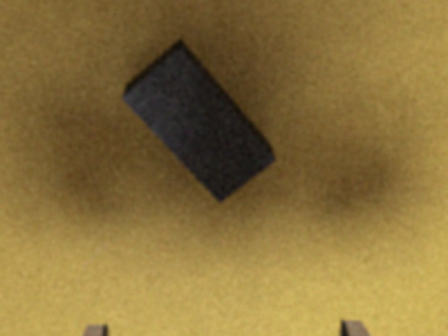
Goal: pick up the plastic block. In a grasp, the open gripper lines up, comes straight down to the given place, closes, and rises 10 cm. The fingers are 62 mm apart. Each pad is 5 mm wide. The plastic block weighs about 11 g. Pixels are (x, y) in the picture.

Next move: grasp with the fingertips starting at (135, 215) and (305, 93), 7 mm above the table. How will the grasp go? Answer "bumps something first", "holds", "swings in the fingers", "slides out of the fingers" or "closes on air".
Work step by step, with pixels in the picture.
Way in: clear.
The fingers overlap it by 7 mm from their tips.
Width at the pads: 20 mm
Once gripped, the pads press on it head-on.
Weight: about 11 g
Center of mass: (200, 122), 11 mm horizontally from the middle of where it's gripped
The pads can hold that.
Answer: holds
